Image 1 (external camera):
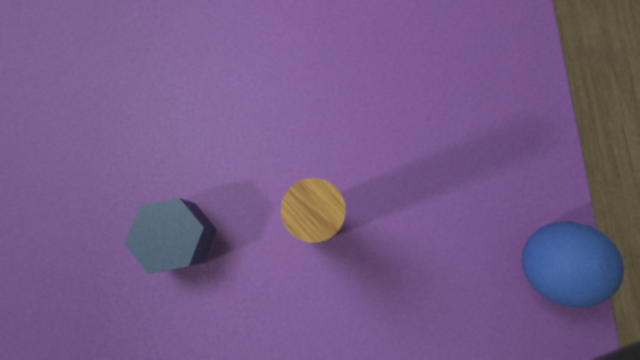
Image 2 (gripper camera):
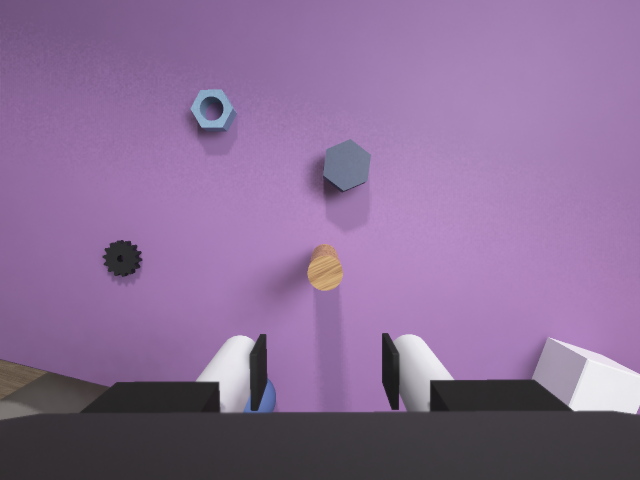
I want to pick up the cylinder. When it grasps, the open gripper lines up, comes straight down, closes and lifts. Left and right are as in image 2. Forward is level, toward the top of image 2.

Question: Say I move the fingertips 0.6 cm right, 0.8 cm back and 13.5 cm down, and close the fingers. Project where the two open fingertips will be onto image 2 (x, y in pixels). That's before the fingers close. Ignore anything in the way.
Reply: (303, 296) and (360, 295)

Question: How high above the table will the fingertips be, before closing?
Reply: 7.8 cm

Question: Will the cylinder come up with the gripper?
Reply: No

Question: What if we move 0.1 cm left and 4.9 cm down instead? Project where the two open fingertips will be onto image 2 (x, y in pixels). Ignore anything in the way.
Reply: (279, 319) and (363, 319)

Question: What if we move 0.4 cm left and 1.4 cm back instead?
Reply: (255, 394) and (369, 393)
